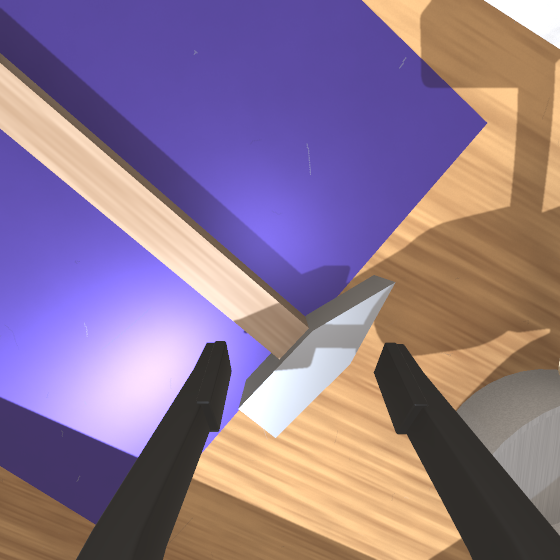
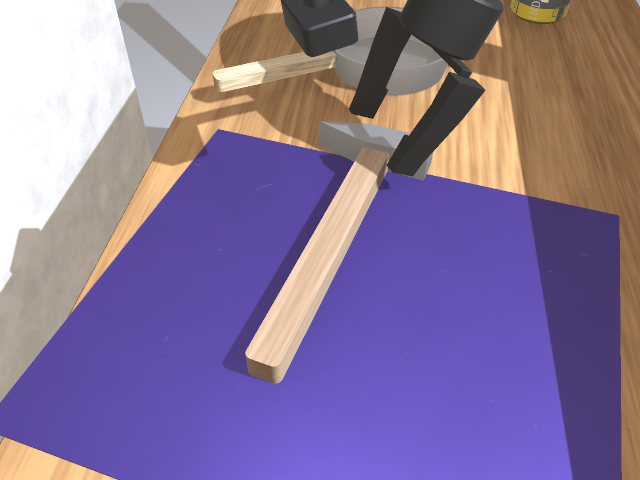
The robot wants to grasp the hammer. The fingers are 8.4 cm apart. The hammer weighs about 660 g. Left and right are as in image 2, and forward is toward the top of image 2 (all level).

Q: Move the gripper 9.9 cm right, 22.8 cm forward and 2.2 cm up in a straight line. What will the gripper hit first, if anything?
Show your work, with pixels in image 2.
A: Path of the gripper's tip: [379, 140] to [451, 10]
Height above the table: 2.8 cm to 5.0 cm
After 1.6 cm, a finger hits the hammer at [417, 153].
Answer: The hammer
